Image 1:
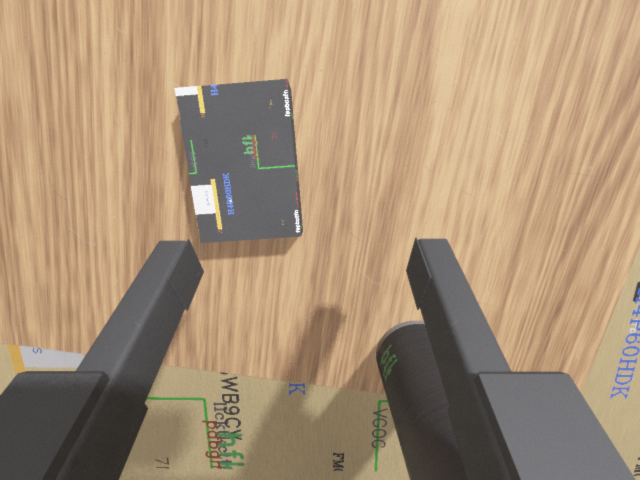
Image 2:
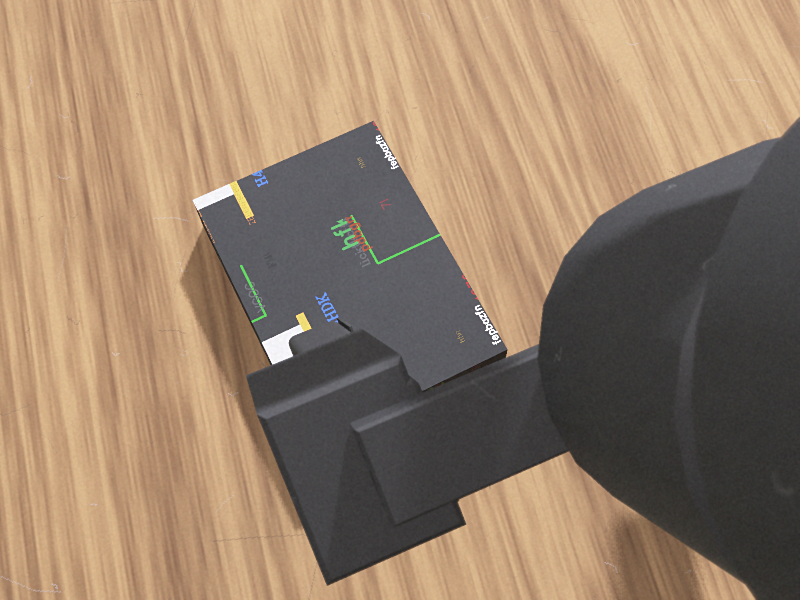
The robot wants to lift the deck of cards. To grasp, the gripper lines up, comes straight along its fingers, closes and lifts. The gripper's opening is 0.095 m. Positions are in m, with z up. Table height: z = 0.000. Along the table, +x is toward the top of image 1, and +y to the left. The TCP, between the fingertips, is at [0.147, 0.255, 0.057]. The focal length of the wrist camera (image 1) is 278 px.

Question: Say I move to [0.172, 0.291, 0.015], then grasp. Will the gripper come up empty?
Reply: No

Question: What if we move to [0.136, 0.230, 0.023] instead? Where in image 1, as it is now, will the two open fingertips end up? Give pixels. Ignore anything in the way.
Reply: [268, 258] and [434, 257]

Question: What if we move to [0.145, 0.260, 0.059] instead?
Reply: [185, 261] and [400, 259]

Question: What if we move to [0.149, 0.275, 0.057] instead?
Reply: [153, 250] and [365, 248]

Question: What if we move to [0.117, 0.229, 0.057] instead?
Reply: [259, 316] and [463, 316]

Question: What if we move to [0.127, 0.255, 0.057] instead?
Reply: [201, 296] and [407, 295]

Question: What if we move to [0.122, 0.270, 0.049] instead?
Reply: [180, 300] and [372, 299]
